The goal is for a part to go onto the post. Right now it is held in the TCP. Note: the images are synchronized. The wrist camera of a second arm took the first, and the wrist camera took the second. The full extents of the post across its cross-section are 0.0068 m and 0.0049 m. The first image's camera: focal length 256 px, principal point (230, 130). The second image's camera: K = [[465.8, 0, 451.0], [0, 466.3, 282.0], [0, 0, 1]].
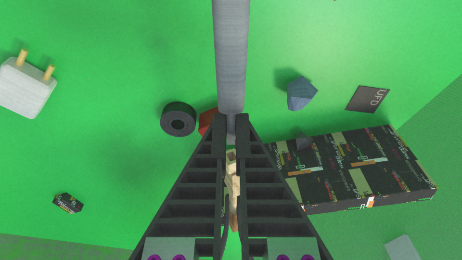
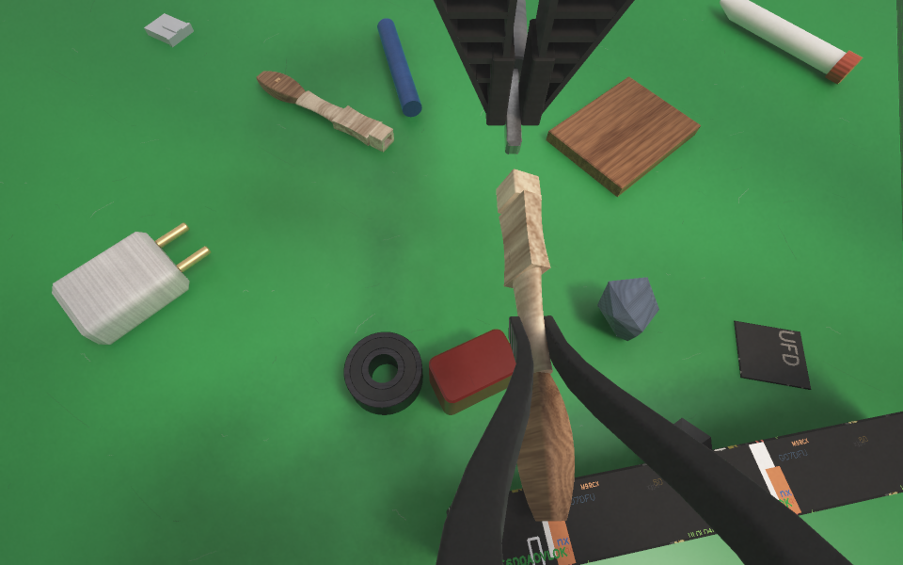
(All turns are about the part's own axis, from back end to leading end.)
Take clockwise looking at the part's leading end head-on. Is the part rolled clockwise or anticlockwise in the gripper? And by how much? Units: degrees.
24.9° anticlockwise
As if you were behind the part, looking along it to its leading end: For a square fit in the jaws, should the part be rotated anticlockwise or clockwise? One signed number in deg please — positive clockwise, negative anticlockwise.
-24.9
